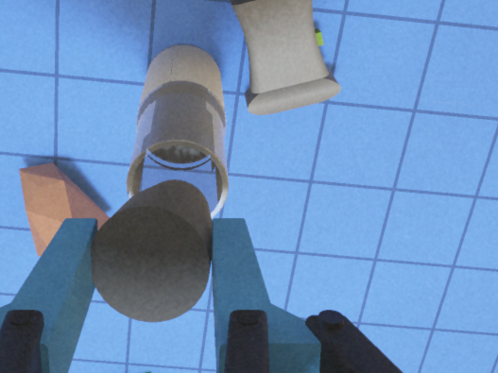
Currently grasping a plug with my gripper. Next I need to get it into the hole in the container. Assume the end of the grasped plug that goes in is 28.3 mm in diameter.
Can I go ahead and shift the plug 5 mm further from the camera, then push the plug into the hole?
No. That move goes the wrong way. Tilt the plug's back end 7.6° to the right and 12.3° further from the camera, pivoting on its tip. Move the plug 5 mm nearer to the camera. Then push it straight in.
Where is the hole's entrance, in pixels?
(177, 187)
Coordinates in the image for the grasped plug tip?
(175, 212)
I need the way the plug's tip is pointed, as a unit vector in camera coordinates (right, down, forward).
[0.12, -0.19, 0.97]
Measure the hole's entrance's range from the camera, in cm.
19.9 cm
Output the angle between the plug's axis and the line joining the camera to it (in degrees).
19.1°
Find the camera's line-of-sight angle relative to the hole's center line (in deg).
27.5°
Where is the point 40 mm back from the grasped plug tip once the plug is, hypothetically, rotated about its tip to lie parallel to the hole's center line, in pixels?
(170, 291)
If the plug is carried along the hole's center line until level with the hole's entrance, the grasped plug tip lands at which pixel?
(176, 201)
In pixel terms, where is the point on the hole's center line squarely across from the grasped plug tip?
(176, 197)
